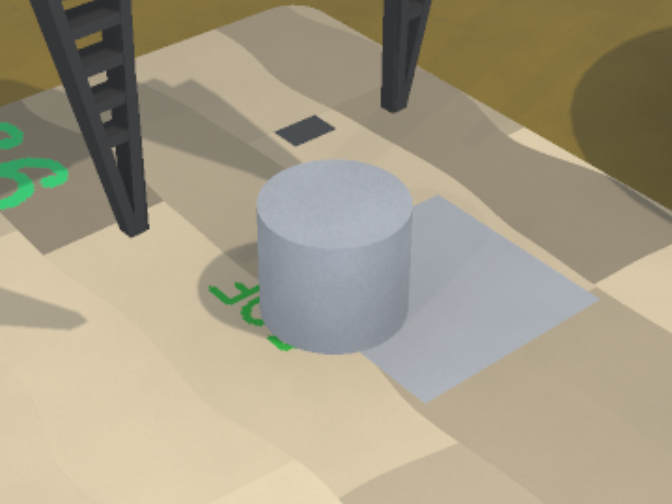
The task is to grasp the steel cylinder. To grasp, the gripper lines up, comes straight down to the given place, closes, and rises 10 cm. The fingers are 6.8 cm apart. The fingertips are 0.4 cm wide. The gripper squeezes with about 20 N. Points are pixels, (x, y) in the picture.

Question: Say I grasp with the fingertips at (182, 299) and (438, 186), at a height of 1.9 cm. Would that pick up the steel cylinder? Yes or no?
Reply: Yes
